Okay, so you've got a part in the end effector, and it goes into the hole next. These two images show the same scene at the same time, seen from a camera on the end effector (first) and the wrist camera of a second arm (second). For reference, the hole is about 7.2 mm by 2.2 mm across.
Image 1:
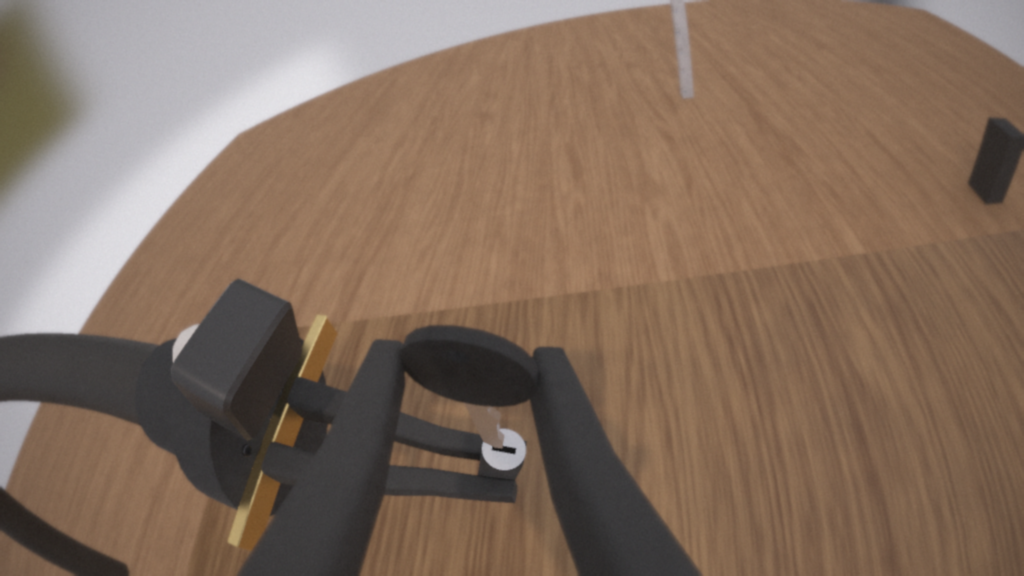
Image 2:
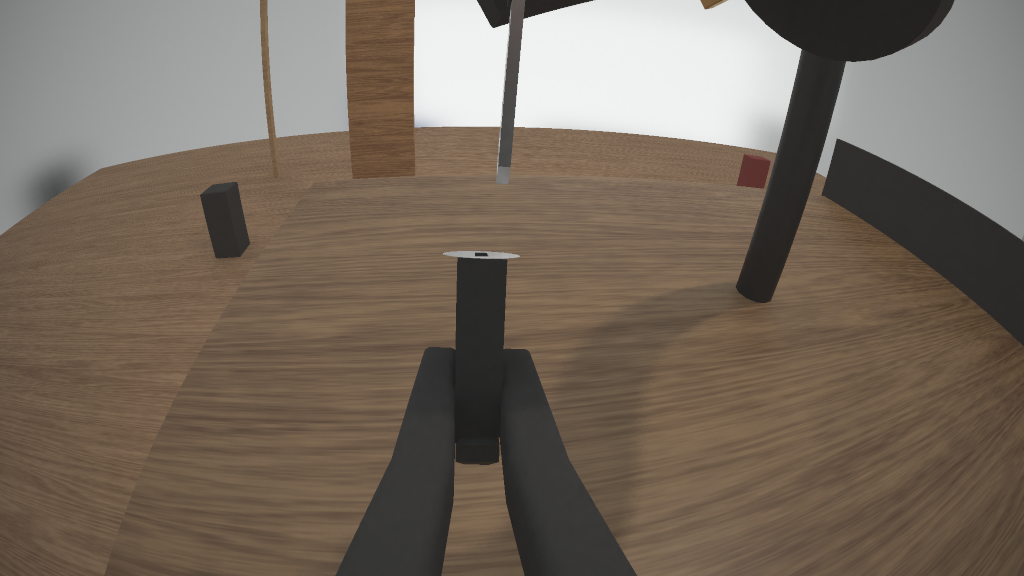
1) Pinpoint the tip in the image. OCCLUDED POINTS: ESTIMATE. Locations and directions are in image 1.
[499, 444]
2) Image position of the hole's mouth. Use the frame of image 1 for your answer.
[504, 449]
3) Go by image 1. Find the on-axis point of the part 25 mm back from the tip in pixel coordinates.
[483, 408]
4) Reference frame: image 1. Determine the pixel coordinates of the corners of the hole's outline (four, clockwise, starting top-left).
[492, 443], [516, 448], [515, 454], [491, 450]
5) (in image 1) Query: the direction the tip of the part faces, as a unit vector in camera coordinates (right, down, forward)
[0.11, 0.63, 0.77]
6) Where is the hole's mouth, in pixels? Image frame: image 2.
[481, 254]
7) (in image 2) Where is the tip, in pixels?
[501, 182]
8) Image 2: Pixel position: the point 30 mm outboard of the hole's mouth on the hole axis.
[489, 80]
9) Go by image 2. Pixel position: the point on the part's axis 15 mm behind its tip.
[509, 90]
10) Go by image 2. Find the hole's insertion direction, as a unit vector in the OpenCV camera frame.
[-0.04, 0.99, 0.16]
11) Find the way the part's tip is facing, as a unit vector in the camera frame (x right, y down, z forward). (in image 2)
[-0.08, 0.92, 0.37]
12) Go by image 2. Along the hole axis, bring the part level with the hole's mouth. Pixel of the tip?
[498, 256]
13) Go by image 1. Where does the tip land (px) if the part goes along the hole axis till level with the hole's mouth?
[495, 456]
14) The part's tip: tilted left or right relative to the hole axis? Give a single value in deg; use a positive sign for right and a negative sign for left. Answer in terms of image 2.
-2
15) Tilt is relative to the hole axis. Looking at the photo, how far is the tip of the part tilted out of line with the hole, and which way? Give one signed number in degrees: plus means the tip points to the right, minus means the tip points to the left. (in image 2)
-2°
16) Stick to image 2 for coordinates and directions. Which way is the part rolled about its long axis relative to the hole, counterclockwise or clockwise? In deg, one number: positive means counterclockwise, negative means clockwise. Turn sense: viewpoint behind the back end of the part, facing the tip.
-1
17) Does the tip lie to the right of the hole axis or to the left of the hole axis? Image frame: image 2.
right
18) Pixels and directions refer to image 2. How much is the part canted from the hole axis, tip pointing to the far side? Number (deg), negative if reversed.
12
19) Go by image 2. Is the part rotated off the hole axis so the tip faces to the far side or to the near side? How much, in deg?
far side, 12°
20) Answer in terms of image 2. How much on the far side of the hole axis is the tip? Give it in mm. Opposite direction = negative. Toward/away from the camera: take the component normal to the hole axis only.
-1.9
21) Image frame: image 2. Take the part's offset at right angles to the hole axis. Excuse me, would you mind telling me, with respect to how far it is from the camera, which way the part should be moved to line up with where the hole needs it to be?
Farther from the camera
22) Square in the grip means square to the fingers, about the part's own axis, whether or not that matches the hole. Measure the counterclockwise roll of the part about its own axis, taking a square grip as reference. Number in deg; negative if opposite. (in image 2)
-12
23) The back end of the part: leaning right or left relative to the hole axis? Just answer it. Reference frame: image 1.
left
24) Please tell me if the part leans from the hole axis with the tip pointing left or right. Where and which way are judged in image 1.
right
